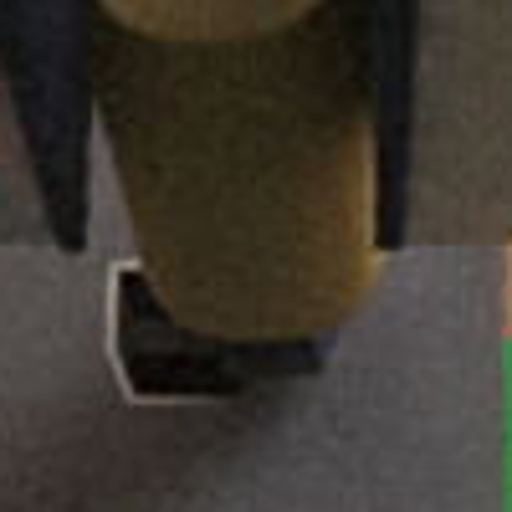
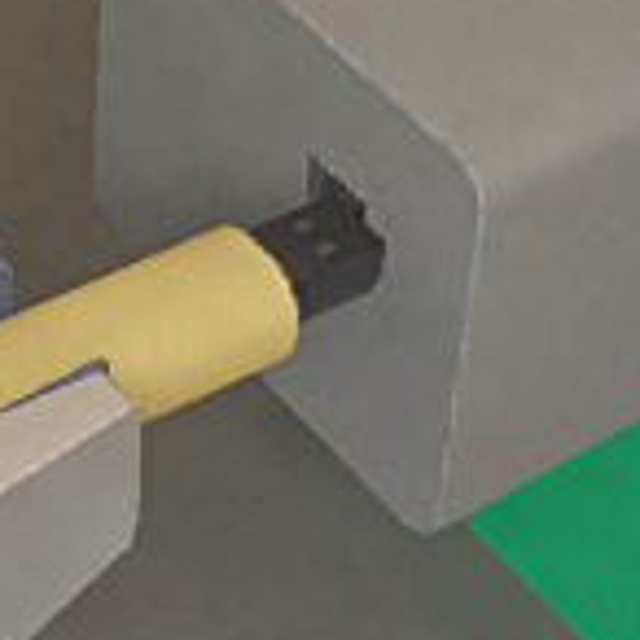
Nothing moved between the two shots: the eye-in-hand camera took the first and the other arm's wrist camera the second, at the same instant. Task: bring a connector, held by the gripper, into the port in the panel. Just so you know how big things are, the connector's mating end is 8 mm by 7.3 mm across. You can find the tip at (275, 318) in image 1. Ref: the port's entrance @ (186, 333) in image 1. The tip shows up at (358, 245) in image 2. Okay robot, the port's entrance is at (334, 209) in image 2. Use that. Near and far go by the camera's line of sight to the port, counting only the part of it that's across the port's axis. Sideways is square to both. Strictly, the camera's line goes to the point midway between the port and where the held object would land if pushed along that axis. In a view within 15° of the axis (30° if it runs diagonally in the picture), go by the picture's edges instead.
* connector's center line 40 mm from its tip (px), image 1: (225, 23)
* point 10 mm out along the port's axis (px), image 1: (174, 279)
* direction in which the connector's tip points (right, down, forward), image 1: [0.06, 0.46, 0.88]
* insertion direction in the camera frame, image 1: [0.05, 0.43, 0.90]
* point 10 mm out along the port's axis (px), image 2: (252, 249)
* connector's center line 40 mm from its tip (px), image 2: (5, 401)
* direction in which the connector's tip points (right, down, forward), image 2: [0.84, -0.26, 0.47]
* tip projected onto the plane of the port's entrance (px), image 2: (370, 239)
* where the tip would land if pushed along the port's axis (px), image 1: (276, 326)

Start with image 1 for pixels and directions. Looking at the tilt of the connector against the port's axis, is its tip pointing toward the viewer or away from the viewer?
toward

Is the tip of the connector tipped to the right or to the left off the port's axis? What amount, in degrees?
right, 1°

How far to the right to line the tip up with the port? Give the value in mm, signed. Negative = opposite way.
-5.3

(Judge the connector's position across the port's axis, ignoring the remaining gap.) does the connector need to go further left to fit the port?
yes

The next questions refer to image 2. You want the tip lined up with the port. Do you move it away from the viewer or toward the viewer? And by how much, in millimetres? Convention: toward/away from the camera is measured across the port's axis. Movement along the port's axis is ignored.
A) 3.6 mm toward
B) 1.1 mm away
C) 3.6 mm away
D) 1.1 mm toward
C

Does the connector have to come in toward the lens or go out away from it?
out

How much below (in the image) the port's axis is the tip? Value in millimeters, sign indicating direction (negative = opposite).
4.0
